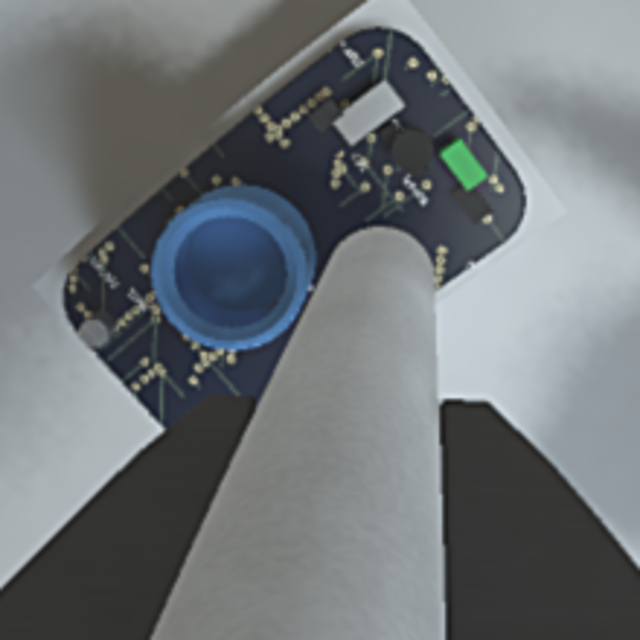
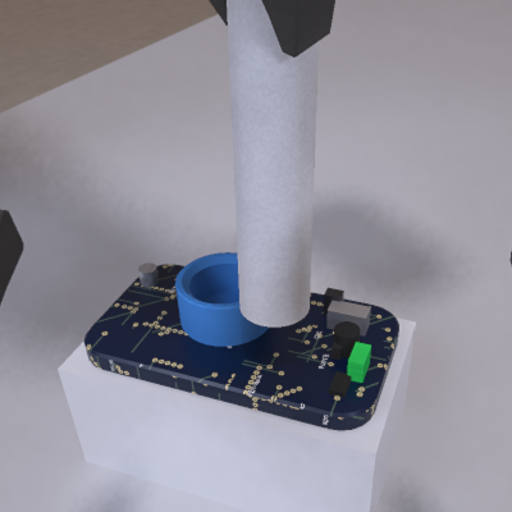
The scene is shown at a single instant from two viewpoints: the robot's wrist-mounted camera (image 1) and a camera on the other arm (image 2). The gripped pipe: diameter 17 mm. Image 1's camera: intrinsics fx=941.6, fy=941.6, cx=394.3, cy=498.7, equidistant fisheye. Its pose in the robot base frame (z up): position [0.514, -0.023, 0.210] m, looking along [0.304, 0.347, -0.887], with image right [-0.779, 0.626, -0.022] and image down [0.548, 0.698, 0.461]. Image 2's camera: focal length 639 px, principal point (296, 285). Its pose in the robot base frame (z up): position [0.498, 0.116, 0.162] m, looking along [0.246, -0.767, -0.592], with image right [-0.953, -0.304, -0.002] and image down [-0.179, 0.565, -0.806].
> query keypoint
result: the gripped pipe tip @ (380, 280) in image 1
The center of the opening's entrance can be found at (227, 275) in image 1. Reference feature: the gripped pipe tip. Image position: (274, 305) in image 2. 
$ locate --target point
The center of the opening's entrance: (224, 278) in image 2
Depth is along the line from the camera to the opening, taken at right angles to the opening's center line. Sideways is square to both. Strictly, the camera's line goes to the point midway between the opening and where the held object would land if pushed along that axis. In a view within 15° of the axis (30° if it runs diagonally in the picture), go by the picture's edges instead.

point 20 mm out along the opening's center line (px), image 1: (202, 308)
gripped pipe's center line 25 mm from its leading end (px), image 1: (371, 321)
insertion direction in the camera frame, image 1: [0.02, -0.46, 0.89]
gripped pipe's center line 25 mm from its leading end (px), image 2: (274, 214)
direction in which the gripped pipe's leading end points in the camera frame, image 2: [-0.02, 0.82, 0.57]
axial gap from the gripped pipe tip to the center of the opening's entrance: 6.9 mm
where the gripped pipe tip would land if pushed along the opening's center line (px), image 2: (275, 327)
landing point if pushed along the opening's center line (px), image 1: (381, 270)

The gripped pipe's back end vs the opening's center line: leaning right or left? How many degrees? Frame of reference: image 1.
1° left

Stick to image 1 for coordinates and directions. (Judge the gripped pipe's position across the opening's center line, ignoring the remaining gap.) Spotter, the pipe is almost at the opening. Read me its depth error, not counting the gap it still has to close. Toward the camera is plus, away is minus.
+12.0 mm

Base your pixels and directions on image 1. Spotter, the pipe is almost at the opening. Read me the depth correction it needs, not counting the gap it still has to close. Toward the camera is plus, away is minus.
-12.0 mm

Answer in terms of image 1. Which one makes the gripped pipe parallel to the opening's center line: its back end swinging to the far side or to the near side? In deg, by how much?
1° to the far side

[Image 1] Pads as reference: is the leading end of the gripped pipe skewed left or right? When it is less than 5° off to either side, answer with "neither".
neither

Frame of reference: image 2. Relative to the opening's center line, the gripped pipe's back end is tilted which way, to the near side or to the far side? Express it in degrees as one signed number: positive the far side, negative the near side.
1
